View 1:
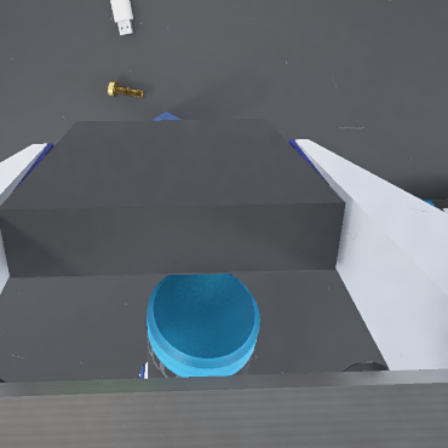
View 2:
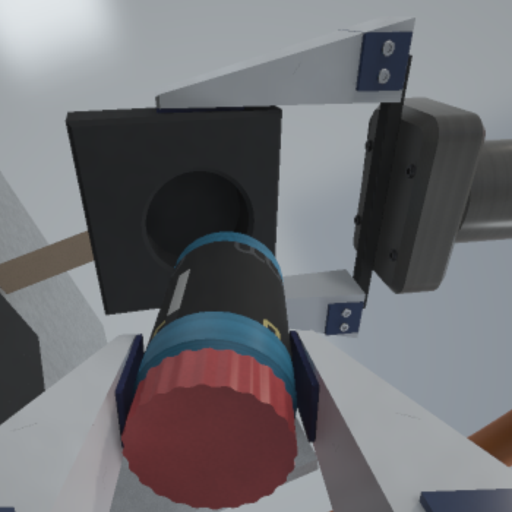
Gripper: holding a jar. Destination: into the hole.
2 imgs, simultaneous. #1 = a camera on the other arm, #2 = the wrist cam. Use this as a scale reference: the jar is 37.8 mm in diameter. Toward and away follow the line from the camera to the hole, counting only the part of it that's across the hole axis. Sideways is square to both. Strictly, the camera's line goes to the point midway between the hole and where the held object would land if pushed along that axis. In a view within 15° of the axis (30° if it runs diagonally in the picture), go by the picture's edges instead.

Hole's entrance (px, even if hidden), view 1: (179, 212)
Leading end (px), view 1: (204, 307)
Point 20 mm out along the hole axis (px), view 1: (180, 266)
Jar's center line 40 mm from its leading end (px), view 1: (196, 367)
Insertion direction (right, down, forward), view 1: [-0.01, -0.94, -0.34]
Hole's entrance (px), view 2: (199, 226)
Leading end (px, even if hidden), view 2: (227, 282)
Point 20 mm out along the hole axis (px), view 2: (209, 247)
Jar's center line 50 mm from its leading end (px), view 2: (218, 367)
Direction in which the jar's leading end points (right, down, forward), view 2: [0.04, -0.56, 0.83]
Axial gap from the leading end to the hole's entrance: 33.8 mm
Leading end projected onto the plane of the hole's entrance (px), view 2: (209, 244)
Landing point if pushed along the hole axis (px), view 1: (205, 217)
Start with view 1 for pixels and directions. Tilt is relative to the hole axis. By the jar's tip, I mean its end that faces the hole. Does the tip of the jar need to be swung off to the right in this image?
No.
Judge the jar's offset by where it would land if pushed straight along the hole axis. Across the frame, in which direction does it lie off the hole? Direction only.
right
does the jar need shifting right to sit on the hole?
no
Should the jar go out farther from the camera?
Yes
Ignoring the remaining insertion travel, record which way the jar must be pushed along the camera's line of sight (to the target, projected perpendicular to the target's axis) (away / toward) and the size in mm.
Away, 3.2 mm
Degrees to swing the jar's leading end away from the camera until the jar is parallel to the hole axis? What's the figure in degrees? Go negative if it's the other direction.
15
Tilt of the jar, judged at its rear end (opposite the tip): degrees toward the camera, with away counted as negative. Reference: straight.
-15°
